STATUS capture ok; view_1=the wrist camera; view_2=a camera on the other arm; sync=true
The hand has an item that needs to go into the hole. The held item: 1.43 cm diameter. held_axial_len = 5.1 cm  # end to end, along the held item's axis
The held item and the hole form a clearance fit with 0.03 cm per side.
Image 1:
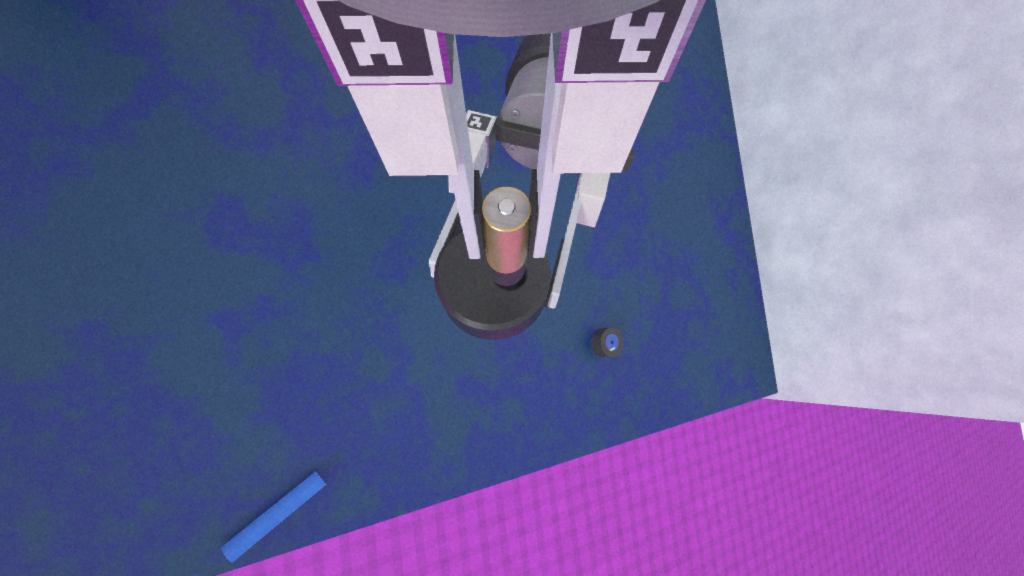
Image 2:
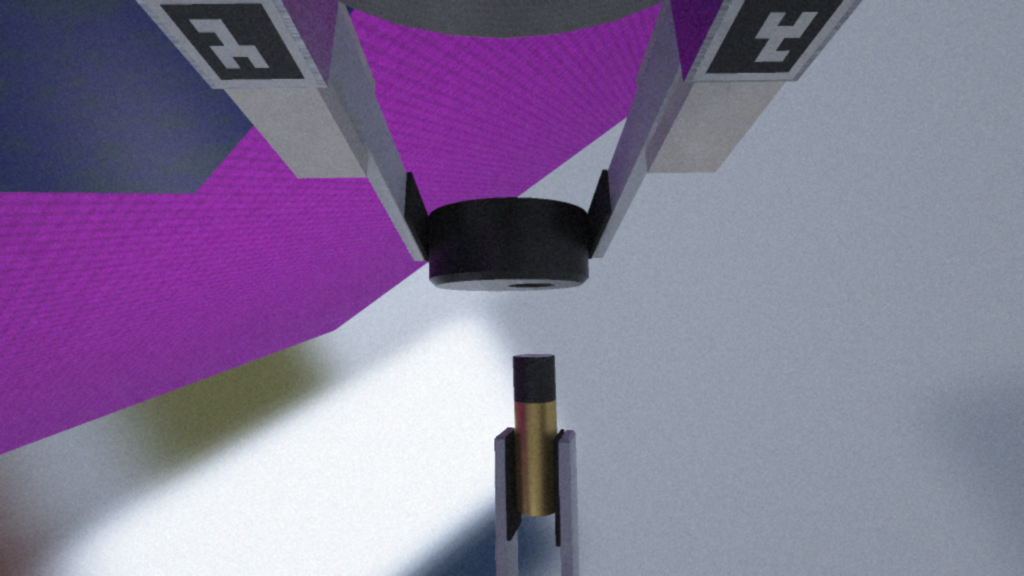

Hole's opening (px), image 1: (509, 273)
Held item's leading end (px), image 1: (506, 268)
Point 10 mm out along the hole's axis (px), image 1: (509, 265)
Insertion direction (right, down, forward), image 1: [-0.01, 0.31, 0.95]
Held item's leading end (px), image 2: (533, 355)
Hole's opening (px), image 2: (532, 285)
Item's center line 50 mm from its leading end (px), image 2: (538, 508)
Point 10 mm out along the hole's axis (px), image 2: (533, 316)
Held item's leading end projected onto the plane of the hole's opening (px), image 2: (532, 287)
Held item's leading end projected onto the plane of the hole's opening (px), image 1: (506, 287)
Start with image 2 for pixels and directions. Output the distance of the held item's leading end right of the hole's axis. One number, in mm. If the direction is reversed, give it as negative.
0
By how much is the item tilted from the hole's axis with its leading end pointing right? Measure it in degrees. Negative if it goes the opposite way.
-1
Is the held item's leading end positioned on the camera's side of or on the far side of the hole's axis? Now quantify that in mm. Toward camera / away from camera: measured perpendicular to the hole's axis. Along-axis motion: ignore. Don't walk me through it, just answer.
Far side, 7 mm
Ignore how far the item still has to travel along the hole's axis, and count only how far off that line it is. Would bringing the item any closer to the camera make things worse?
No
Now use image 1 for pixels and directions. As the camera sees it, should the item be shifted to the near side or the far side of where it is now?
the far side
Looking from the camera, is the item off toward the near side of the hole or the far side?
Near side
